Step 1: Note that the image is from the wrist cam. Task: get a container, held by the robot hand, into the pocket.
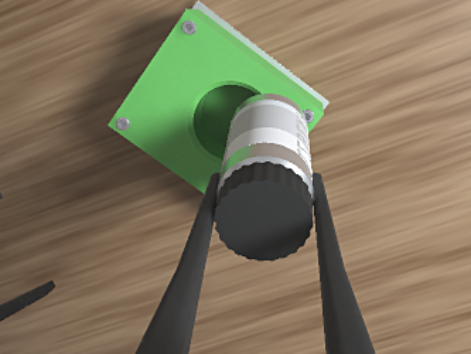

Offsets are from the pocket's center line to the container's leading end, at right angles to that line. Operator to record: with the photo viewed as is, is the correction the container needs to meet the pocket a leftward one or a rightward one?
Leftward
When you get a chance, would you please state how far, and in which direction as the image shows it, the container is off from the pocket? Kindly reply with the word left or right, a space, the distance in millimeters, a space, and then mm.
right 18 mm
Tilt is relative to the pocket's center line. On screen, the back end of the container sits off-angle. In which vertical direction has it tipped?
Down
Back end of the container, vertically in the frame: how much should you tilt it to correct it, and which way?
12.5°, up
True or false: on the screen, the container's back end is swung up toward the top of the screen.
False
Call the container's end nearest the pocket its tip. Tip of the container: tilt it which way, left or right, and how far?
2.4° to the right
